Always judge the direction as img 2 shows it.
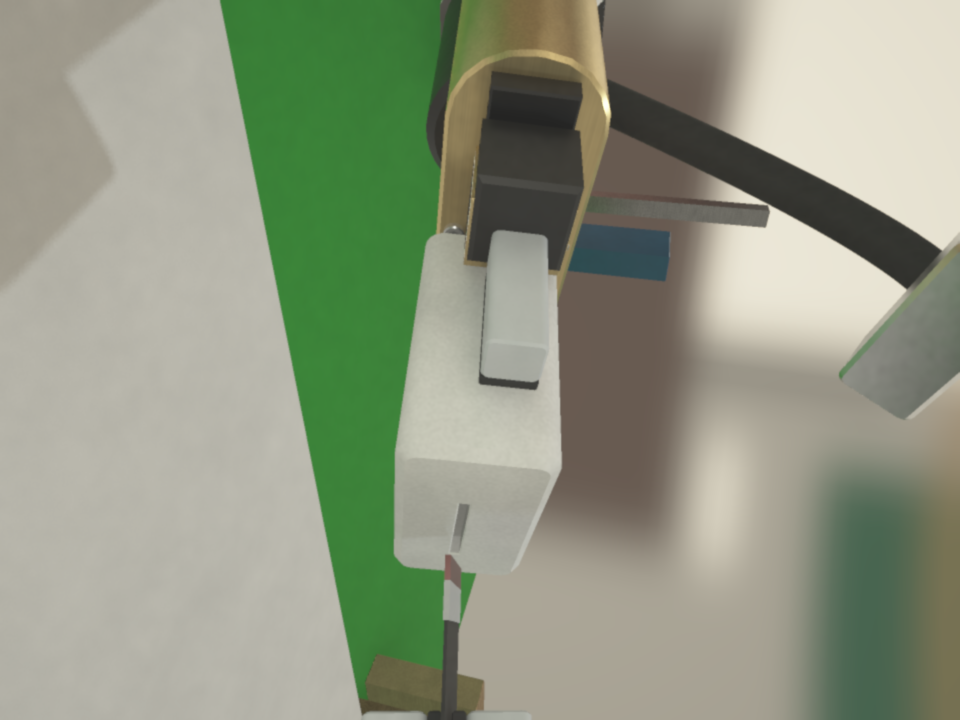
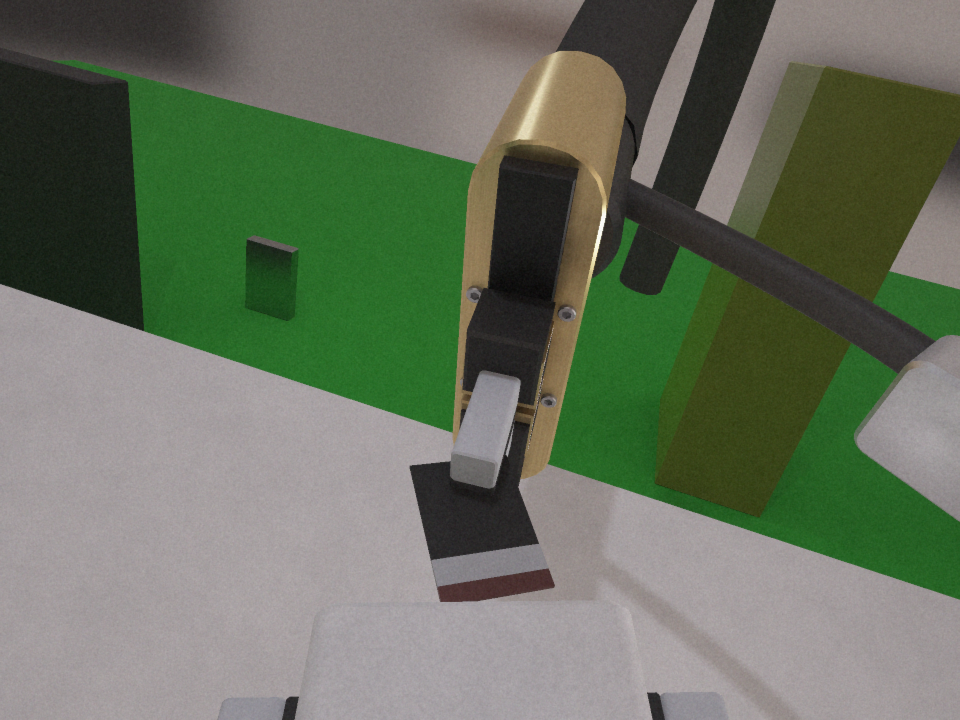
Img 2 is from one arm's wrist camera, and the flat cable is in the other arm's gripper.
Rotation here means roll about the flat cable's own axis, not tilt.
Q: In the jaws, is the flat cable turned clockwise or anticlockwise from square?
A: clockwise
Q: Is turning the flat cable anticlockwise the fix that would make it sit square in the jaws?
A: yes
